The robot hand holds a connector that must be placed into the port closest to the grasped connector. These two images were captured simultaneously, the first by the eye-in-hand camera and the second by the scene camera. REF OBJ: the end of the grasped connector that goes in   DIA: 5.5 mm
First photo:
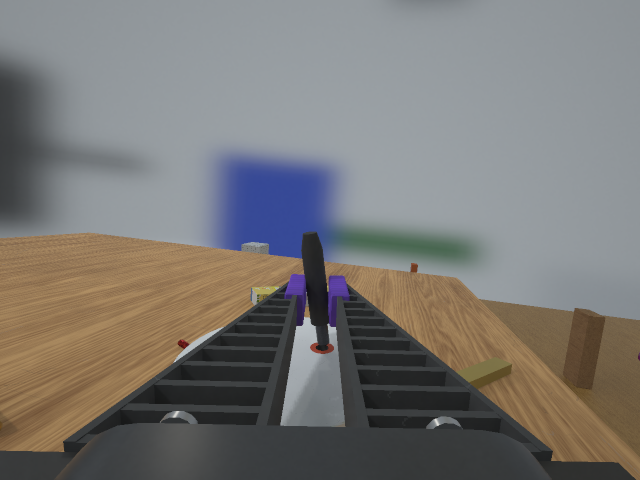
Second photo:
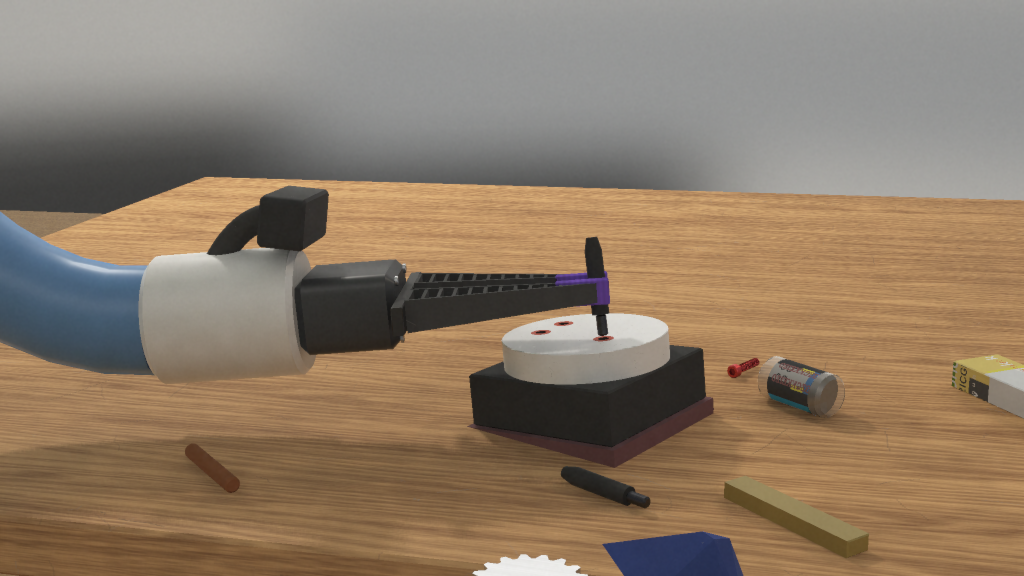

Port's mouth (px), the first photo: [322, 347]
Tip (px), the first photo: [323, 343]
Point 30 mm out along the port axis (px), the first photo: [324, 283]
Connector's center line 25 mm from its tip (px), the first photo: [317, 291]
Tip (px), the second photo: [603, 335]
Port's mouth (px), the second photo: [603, 338]
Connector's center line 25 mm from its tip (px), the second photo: [597, 287]
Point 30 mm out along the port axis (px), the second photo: [599, 281]
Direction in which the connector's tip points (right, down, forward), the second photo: [0.12, 0.99, 0.05]
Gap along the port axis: 1.9 mm
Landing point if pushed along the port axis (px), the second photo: [603, 338]
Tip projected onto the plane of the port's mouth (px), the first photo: [323, 347]

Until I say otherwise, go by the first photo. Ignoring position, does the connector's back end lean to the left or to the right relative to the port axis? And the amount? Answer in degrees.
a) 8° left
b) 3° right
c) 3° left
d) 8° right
a

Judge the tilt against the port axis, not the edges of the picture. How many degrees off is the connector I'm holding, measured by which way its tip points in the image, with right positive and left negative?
8°

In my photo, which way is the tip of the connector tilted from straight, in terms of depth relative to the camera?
Away from the camera

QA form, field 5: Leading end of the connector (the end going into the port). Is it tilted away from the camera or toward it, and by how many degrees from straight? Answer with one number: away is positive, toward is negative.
2°

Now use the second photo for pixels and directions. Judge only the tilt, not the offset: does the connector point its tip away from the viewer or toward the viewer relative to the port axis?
Toward
